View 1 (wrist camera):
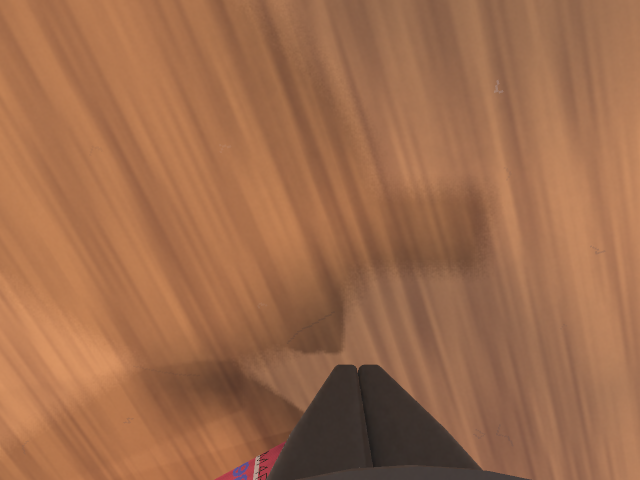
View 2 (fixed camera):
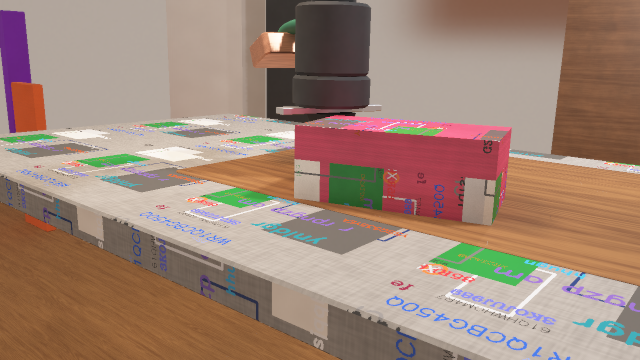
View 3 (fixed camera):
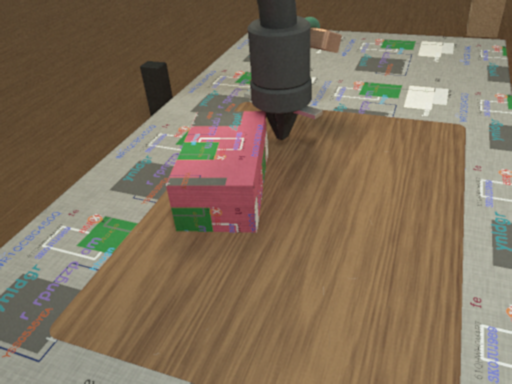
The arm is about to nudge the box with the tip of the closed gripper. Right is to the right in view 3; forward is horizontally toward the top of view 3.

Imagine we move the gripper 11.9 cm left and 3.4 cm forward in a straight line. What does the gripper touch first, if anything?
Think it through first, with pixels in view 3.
Path of the gripper's tip: (282, 137) to (193, 129)
Height above the table: 1.4 cm to 1.4 cm
After 1.2 cm, a finger hits the box at (265, 111).
Answer: The box
